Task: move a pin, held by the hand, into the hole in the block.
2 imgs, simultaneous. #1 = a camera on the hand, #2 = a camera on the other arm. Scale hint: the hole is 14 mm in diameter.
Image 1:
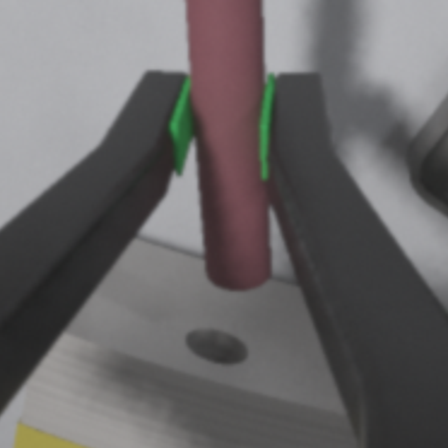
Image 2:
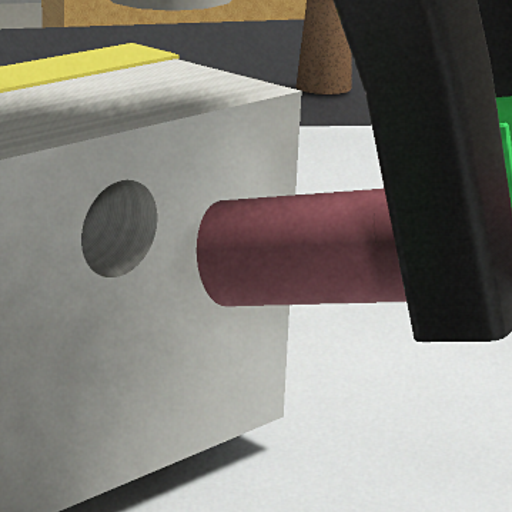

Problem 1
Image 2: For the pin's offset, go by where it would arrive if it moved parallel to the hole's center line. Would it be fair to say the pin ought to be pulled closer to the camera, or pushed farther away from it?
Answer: pushed
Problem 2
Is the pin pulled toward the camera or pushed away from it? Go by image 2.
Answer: pulled
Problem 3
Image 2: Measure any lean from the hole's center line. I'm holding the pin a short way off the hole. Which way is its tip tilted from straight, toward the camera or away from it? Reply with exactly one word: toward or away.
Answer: toward
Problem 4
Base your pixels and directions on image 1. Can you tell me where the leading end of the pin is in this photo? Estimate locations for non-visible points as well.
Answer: [238, 270]
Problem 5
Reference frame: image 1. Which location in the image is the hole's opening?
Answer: [216, 346]
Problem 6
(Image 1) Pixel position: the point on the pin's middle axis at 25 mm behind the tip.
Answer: [232, 168]
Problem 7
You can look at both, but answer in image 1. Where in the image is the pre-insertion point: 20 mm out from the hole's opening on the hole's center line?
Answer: [239, 268]
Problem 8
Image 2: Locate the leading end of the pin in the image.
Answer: [225, 253]
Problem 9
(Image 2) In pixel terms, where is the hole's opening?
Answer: [120, 229]
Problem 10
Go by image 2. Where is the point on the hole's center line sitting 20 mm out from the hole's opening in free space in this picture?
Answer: [221, 268]
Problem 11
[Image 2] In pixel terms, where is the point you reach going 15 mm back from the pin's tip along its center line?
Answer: [329, 248]
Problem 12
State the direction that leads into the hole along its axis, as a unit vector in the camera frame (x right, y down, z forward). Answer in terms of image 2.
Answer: [-0.66, -0.30, 0.69]
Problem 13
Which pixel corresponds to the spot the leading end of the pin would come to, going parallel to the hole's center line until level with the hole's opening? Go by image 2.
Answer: [120, 214]
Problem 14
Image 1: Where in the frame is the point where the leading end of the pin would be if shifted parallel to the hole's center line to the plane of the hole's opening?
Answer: [215, 351]
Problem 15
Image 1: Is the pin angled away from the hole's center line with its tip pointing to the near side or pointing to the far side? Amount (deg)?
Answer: Far side, 14.9°
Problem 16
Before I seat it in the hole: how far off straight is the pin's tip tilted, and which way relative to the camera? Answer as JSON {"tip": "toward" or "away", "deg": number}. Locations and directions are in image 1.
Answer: {"tip": "away", "deg": 14.9}
